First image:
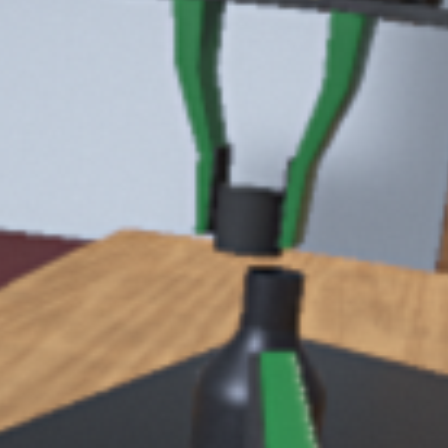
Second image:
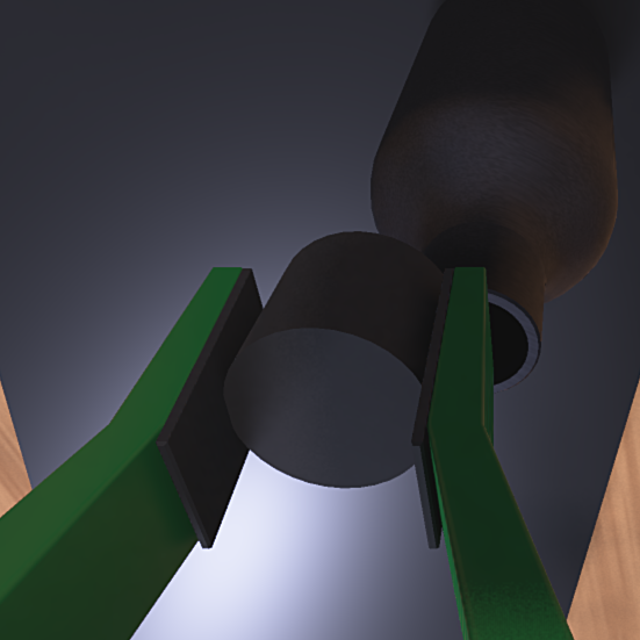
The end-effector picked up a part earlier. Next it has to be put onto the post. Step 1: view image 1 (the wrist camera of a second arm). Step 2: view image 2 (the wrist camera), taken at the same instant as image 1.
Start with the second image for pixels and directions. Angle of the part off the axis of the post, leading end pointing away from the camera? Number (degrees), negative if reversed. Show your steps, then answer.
If it were straight, the part would be seen about 38° from end-on
It's seen about 36° from end-on
Its tail end leans 38 - 36 = 2° closer to the camera, so its leading end points farther from the camera
Answer: +2

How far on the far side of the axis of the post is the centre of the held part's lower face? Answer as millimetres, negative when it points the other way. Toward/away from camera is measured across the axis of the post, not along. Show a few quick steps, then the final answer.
The second image: leading end at (370, 308), post at (471, 344)
The first image: leading end at (247, 252), post at (275, 271)
Let g be the gap along the axis, d the offset away from the second image's camera, and s the offset to the right in the second image
s ≈ -15.5 mm
In the second image it looks -2.9 mm out along the axis: 0.63 g + 0.77 d + 0.07 s = -2.9
In the first image it looks 5.2 mm out along the axis: 0.98 g - 0.17 d - 0.1 s = 5.2
Solving: g = 2.9 mm, d = -4.7 mm
Answer: -4.7

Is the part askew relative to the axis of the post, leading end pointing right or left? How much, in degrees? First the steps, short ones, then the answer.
Leading end at (370, 308)
20 mm back along its center line: (335, 397)
If it were straight, that would be at (339, 403)
The difference has a component of 4.8 px left
At about 8.32 px/mm, that's 4.8 / 8.32 = 0.6 mm
Its tail end leans asin(0.6 / 20) = 2° that way, so its leading end points right
Answer: Right, 2°
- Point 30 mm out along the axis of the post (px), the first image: (286, 184)
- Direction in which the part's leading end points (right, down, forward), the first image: [-0.11, 0.95, 0.30]
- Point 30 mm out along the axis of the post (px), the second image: (447, 496)
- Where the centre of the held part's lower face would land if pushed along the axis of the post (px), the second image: (373, 296)
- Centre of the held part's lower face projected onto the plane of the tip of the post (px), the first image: (246, 260)

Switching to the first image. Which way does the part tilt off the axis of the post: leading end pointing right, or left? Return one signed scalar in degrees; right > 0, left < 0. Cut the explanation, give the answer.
0
